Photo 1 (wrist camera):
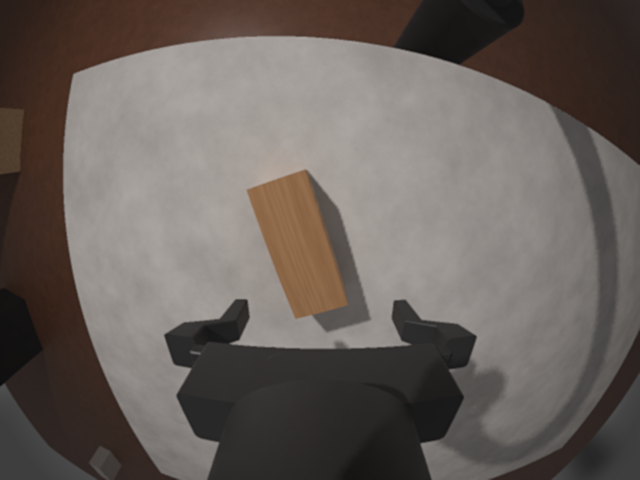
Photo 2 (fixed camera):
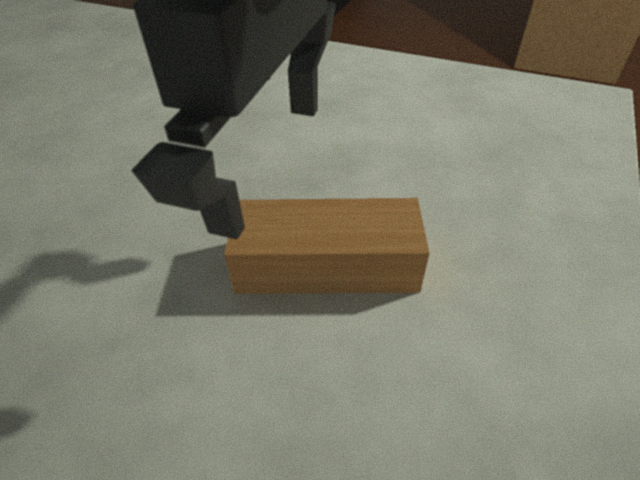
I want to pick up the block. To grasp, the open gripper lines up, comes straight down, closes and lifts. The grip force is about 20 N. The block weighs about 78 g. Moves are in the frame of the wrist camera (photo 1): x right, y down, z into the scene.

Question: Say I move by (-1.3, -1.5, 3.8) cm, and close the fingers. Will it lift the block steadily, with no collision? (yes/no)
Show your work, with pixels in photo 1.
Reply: Open fingertips: (244, 272) and (360, 274)
Their height above the table: 3.7 cm
Way in: clear.
Between the pads: nothing. They close 0.6 cm short of it.
Answer: no

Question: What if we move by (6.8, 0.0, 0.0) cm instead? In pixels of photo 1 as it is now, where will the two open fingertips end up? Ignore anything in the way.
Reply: (372, 309) and (492, 301)

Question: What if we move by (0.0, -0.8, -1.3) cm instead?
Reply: (241, 299) and (399, 300)

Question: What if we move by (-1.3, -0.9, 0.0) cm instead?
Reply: (225, 292) and (369, 295)

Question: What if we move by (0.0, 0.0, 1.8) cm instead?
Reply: (256, 301) and (384, 302)

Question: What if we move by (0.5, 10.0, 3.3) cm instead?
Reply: (276, 418) and (377, 417)

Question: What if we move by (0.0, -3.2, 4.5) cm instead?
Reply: (264, 249) and (376, 249)

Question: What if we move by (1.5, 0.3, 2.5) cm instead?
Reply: (281, 303) and (403, 302)
